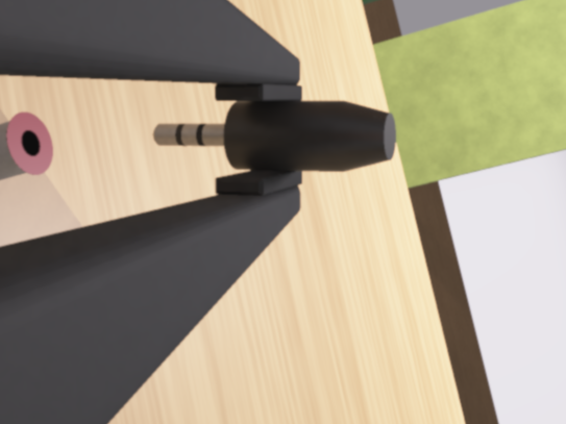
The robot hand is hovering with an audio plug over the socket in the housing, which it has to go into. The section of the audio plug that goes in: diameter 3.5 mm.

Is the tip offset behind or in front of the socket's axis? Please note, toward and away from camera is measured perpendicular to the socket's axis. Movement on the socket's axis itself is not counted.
Behind
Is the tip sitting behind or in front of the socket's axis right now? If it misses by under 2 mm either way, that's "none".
Behind
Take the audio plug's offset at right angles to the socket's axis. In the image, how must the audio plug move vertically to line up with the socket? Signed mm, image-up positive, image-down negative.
+4.2 mm
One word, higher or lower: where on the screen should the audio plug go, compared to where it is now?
higher
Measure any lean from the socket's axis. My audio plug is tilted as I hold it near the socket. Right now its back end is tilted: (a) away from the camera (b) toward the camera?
b
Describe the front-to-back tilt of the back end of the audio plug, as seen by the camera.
Leaning toward the camera
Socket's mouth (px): (30, 143)
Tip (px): (157, 134)
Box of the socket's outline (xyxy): [20, 130, 40, 156]
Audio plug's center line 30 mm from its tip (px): (339, 136)
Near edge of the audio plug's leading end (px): (152, 135)
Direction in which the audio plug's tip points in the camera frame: [-0.96, 0.01, 0.27]
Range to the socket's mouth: 13.6 cm
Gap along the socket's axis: 19.5 mm
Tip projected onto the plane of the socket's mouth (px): (53, 164)
